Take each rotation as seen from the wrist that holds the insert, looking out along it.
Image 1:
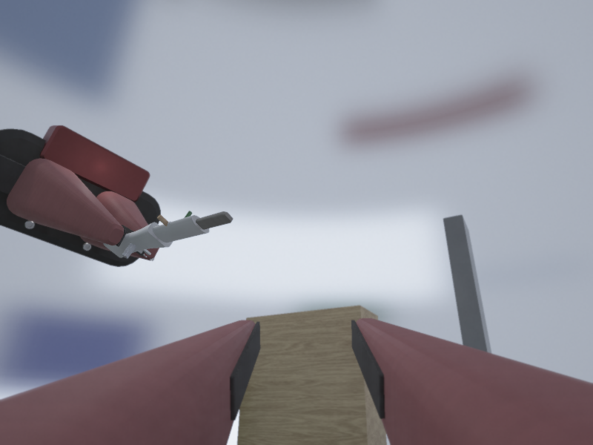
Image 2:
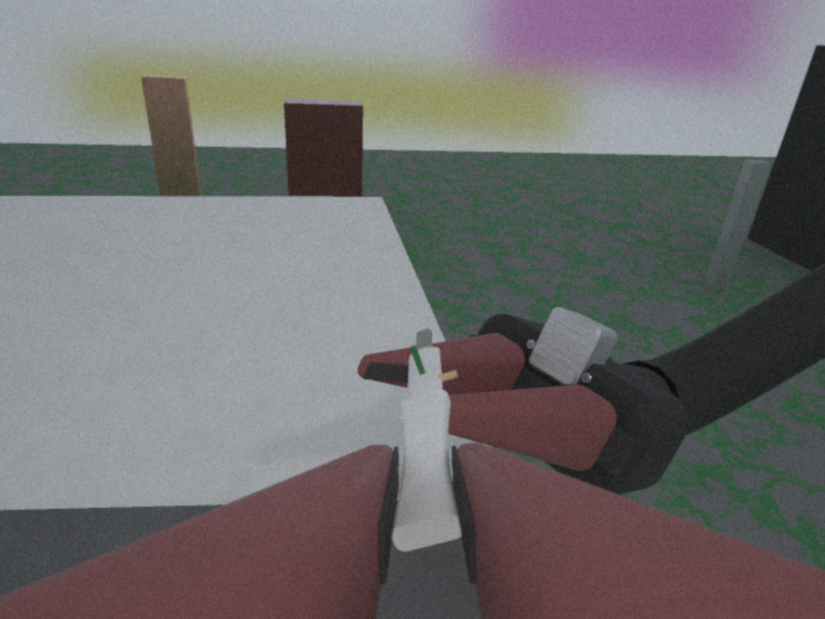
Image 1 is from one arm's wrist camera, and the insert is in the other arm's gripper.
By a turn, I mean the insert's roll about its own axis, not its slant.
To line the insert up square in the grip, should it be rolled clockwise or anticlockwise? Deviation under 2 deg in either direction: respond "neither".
clockwise
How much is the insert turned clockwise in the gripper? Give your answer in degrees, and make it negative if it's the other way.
-17
